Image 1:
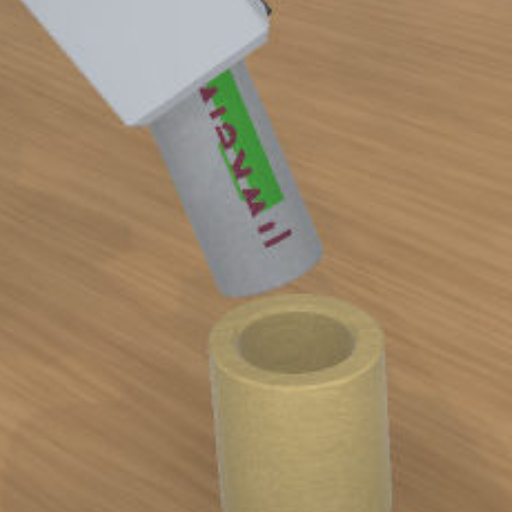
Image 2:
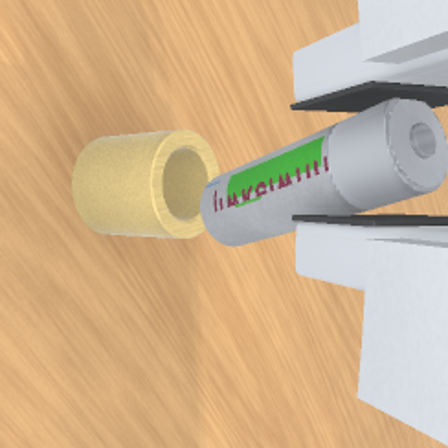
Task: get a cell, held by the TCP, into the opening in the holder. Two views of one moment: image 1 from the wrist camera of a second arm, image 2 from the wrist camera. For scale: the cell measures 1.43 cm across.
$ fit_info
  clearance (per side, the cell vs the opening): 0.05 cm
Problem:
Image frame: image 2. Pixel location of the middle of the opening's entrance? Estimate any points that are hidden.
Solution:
(188, 184)
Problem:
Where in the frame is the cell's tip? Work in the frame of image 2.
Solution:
(229, 210)
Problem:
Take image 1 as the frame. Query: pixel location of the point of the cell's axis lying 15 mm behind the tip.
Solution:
(227, 164)
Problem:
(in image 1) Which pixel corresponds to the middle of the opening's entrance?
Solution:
(295, 337)
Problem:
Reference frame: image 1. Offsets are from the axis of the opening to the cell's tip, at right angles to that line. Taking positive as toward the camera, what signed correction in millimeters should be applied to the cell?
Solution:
-5.5 mm
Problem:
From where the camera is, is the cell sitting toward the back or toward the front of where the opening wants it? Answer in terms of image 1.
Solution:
front
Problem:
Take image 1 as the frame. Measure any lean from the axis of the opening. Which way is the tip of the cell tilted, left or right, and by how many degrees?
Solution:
Right, 18.5 degrees
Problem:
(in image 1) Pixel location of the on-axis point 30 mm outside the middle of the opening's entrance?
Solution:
(281, 130)
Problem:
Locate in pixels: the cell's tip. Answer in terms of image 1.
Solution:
(272, 272)
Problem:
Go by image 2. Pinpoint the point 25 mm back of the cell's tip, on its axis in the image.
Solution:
(310, 181)
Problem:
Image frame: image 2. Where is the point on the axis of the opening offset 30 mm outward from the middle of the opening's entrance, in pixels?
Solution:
(310, 182)
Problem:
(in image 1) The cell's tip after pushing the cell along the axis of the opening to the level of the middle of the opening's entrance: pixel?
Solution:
(279, 362)
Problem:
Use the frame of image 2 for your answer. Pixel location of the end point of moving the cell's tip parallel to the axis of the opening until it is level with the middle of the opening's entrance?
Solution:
(180, 209)
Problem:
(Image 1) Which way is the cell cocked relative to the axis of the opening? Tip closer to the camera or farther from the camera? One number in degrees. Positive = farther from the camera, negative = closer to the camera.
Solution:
-11.4
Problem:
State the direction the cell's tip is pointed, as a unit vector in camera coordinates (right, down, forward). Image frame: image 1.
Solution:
[0.39, 0.92, 0.05]
